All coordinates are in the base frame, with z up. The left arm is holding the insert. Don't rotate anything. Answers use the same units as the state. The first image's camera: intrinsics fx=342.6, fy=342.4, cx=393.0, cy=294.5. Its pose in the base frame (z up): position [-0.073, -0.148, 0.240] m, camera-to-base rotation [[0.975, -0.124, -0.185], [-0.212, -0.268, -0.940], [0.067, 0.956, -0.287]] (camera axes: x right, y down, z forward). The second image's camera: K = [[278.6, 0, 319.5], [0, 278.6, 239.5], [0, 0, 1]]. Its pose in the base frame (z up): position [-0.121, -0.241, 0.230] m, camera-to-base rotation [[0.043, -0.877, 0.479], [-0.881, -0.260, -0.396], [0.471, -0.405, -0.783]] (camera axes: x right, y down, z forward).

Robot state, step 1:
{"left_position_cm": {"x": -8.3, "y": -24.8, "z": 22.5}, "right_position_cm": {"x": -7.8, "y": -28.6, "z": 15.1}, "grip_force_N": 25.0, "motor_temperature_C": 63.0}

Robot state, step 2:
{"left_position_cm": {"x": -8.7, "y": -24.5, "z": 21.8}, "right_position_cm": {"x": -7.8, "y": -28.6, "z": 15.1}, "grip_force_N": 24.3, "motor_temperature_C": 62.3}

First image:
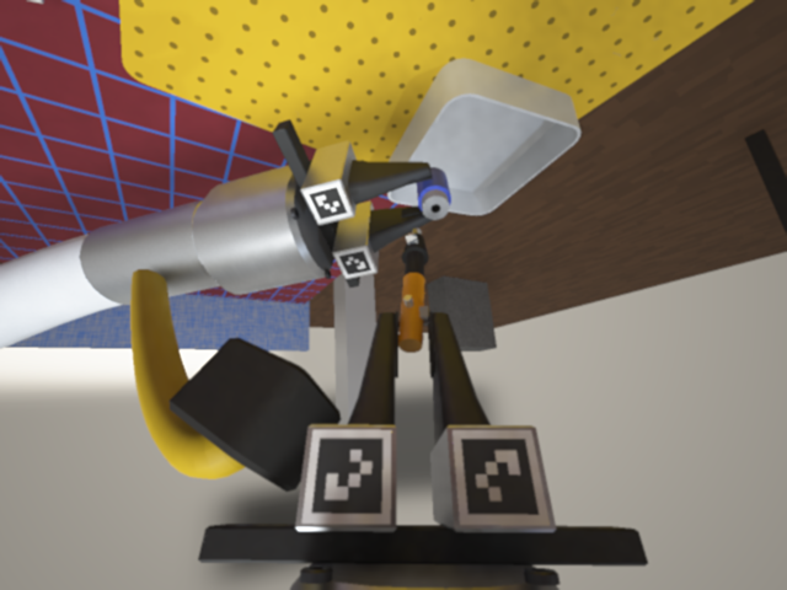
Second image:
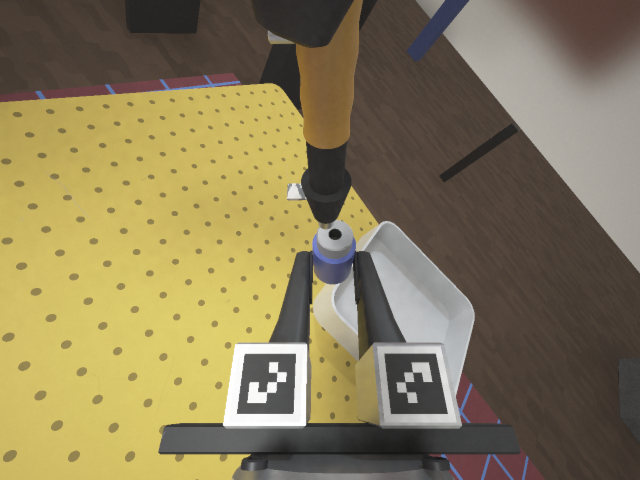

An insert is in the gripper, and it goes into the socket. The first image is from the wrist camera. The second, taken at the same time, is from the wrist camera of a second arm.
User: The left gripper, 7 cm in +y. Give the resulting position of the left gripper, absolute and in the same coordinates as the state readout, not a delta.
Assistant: {"x": -8.7, "y": -17.5, "z": 21.8}
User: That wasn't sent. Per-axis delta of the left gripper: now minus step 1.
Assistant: {"x": -0.4, "y": 0.3, "z": -0.7}
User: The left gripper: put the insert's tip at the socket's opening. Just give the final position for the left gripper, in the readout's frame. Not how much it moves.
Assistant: {"x": -7.9, "y": -25.6, "z": 20.3}
